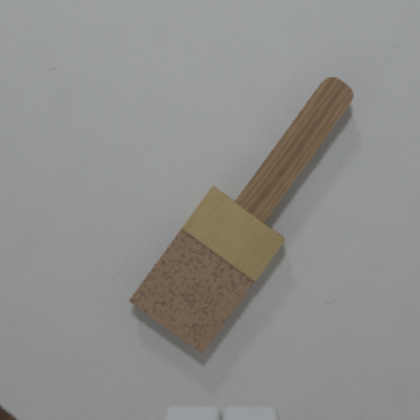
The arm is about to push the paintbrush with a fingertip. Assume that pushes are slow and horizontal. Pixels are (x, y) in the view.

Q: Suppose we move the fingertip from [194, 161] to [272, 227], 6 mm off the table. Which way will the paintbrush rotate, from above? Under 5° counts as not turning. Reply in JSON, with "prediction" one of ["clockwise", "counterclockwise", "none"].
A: {"prediction": "clockwise"}
